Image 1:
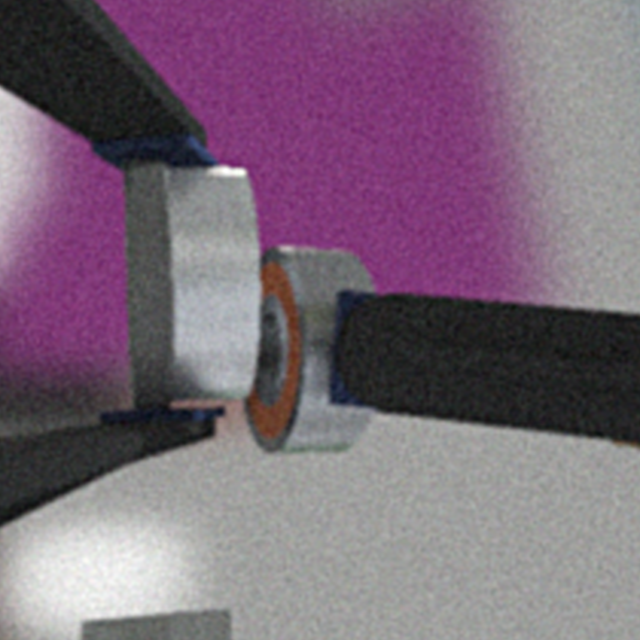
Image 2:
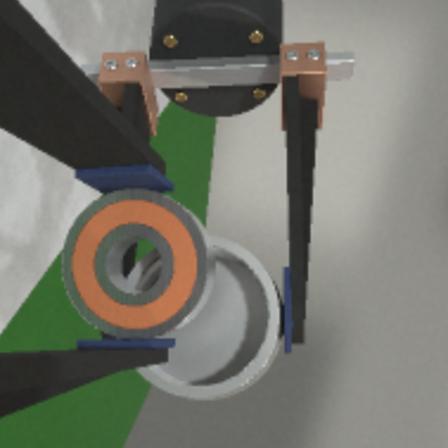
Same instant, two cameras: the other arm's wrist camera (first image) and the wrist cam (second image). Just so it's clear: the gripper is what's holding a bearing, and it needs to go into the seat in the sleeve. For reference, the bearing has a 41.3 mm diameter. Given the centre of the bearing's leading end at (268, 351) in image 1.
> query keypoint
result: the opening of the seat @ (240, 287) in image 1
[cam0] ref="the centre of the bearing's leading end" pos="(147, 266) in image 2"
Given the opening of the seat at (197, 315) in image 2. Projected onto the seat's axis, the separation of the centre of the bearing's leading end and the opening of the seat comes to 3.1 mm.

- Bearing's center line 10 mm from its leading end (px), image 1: (314, 352)
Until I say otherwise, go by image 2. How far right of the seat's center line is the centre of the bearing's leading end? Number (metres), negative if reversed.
-0.0148
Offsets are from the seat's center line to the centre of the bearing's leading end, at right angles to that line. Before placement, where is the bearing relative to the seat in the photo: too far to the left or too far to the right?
It's too far to the left.
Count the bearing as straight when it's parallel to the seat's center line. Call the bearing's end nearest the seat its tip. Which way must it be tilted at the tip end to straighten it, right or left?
left
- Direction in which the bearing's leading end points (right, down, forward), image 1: [-0.94, 0.00, -0.33]
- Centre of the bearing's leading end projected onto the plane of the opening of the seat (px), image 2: (149, 268)
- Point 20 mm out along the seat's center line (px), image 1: (329, 286)
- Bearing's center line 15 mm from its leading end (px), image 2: (133, 264)
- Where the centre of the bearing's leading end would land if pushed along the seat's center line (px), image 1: (253, 351)
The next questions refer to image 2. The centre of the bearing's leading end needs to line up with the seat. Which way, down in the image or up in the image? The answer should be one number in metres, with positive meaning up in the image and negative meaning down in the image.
-0.0145
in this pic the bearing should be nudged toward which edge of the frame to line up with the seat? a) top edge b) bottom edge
b
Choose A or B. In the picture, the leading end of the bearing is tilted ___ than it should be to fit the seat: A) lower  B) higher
B
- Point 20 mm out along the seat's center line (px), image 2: (187, 308)
